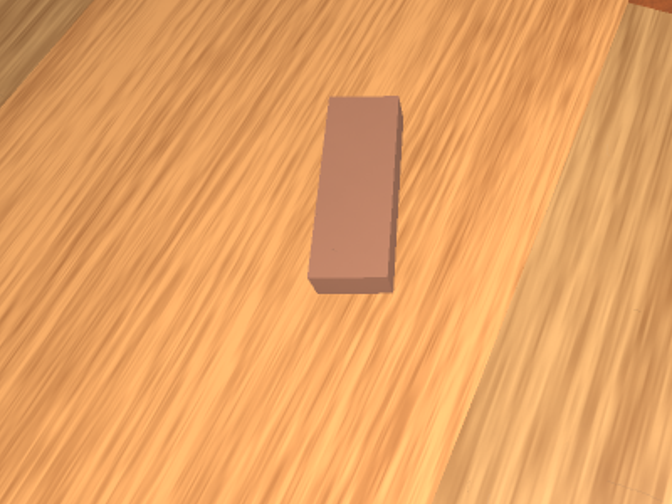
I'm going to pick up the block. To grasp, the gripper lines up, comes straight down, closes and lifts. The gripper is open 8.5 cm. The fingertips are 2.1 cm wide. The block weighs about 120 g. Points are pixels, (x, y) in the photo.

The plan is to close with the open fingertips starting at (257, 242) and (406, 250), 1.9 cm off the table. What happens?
It's held firmly, and lifts cleanly.
